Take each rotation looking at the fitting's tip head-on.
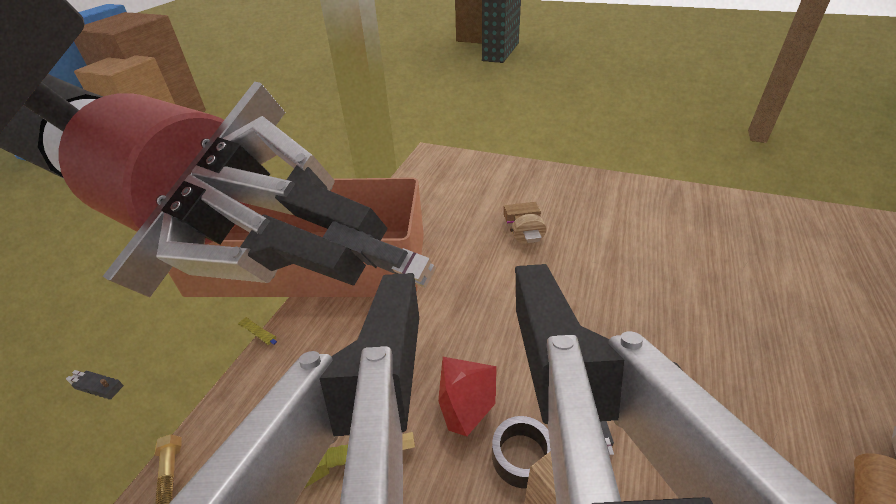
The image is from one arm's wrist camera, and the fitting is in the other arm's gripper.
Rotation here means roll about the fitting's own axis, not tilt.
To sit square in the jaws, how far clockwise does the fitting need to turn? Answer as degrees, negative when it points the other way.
0
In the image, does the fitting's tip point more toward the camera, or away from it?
toward
